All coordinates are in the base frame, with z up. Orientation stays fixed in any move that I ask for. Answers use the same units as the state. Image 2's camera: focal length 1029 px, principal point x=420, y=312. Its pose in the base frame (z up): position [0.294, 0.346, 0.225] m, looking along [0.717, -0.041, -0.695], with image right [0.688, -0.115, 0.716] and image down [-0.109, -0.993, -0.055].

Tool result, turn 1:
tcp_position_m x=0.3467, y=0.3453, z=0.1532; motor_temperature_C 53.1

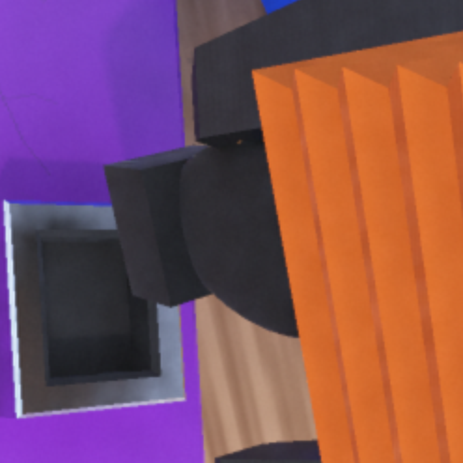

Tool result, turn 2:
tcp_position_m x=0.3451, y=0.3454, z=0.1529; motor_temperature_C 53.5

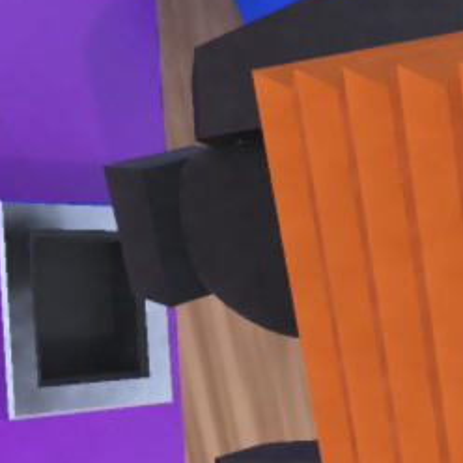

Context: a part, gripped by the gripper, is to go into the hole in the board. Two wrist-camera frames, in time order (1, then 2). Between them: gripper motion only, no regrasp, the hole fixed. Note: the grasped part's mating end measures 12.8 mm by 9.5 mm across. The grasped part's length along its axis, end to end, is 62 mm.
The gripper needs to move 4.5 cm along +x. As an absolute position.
x=0.3901, y=0.3454, z=0.1529
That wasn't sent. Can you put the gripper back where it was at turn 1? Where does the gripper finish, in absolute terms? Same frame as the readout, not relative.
x=0.3467, y=0.3453, z=0.1532
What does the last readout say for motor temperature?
53.5 C
